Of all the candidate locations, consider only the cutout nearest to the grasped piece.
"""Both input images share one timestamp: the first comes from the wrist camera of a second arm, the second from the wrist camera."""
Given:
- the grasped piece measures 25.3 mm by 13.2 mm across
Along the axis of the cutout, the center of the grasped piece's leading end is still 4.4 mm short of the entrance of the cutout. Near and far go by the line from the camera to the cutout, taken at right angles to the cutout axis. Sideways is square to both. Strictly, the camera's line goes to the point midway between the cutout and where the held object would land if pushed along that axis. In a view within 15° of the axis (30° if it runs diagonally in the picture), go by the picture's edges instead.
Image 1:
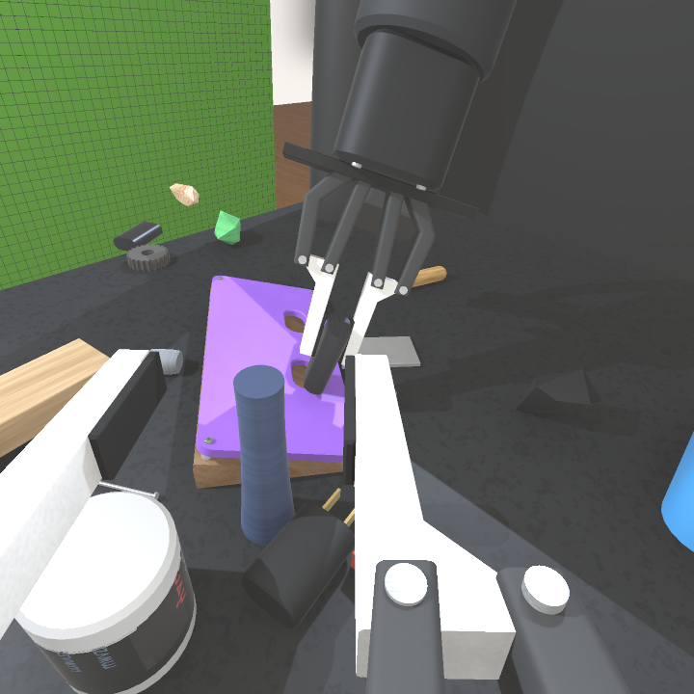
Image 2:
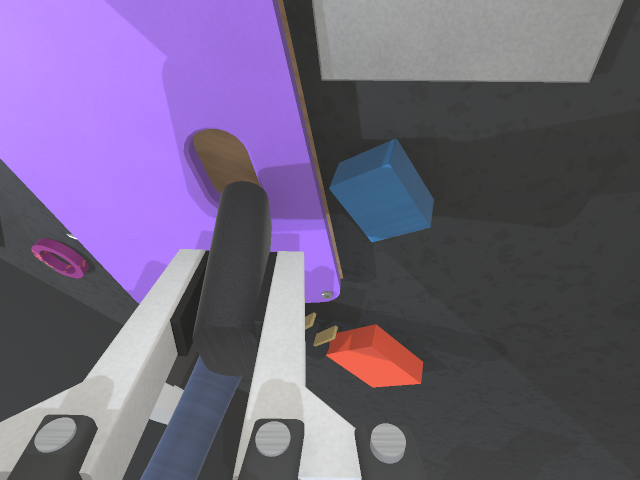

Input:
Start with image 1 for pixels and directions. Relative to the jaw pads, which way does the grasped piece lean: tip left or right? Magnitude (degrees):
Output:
Left, 2.9 deg

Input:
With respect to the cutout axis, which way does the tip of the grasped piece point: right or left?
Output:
Left

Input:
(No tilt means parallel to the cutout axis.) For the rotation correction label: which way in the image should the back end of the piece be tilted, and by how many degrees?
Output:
Left, 5.3°

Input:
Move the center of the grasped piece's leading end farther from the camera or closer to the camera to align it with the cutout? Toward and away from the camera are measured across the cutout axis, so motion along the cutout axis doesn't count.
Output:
Farther

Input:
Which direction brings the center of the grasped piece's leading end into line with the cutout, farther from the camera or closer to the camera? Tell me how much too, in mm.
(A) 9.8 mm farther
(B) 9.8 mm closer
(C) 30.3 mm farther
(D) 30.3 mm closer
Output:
A

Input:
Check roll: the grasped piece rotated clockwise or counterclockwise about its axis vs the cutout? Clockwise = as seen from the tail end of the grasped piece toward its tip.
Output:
Clockwise

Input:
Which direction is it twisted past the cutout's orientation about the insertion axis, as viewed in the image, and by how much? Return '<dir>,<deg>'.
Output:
clockwise,11.3

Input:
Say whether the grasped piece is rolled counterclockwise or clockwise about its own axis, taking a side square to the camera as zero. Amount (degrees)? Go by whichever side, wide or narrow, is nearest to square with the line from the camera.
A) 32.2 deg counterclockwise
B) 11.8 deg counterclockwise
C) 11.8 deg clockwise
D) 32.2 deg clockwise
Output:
B

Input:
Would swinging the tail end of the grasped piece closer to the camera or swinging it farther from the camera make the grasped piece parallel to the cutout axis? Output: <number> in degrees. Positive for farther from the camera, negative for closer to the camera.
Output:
0.8

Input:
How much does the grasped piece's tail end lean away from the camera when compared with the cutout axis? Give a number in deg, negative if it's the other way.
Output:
-0.8
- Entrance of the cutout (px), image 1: [305, 373]
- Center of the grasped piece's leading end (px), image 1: [314, 380]
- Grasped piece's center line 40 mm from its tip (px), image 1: [337, 329]
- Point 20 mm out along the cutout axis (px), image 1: [313, 348]
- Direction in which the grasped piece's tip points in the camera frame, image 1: [-0.36, 0.76, 0.54]
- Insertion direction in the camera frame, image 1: [-0.28, 0.80, 0.53]
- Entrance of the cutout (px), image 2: [226, 175]
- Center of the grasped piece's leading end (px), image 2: [247, 214]
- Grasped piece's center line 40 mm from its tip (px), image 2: [231, 341]
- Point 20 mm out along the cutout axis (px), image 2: [208, 226]
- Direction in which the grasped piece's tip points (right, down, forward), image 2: [-0.04, -0.75, 0.66]
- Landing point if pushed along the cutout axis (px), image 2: [250, 204]
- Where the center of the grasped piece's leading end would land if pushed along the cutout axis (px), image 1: [312, 385]
